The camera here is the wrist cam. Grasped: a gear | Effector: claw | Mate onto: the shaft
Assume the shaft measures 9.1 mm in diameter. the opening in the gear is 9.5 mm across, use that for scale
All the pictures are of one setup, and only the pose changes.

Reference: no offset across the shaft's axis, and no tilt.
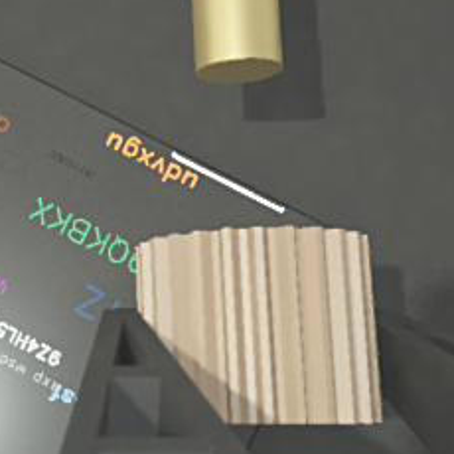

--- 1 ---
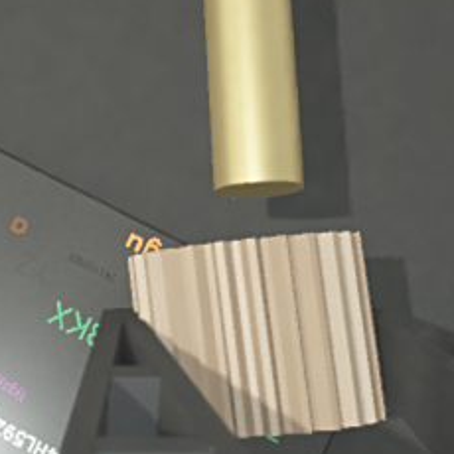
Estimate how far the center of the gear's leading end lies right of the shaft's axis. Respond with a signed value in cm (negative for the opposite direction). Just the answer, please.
-0.21

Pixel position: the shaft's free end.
(258, 189)

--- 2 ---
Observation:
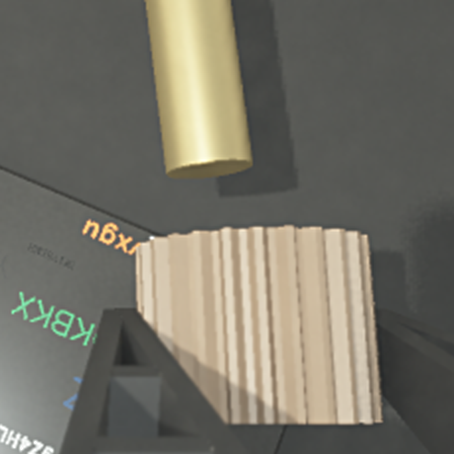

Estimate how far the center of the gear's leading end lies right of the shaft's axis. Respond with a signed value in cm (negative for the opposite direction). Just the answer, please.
0.30

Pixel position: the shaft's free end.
(209, 169)

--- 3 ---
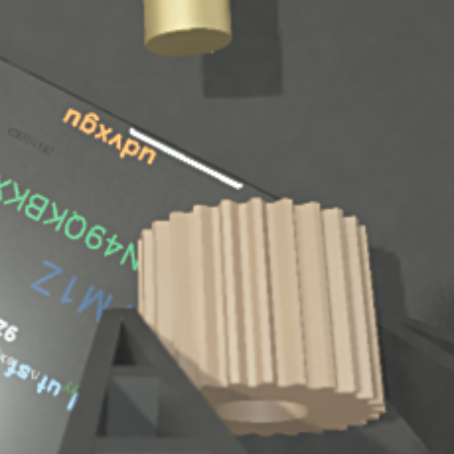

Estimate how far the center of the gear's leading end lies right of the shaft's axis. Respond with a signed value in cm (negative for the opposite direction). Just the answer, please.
0.52

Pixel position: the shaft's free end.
(188, 42)
